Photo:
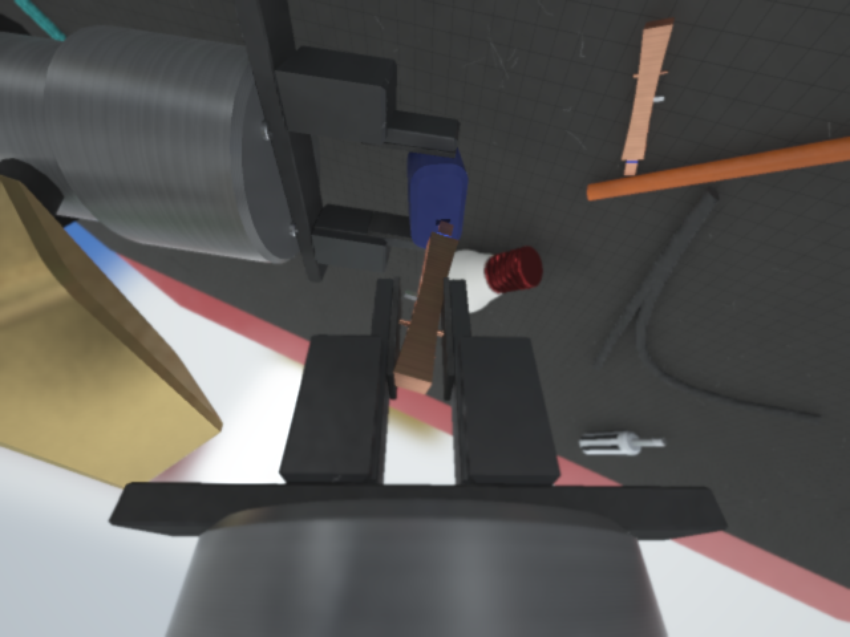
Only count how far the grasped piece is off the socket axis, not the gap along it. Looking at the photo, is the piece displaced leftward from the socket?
No

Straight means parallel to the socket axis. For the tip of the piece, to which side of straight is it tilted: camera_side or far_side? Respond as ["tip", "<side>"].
["tip", "far_side"]

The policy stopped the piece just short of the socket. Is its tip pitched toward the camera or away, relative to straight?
Its tip is pitched away from the camera.

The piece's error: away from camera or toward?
Toward the camera.

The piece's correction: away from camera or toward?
Away from the camera.

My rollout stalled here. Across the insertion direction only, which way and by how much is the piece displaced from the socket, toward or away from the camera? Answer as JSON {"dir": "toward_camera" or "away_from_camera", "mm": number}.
{"dir": "toward_camera", "mm": 3.4}

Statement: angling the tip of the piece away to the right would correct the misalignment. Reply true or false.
false

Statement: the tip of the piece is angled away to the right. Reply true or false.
true
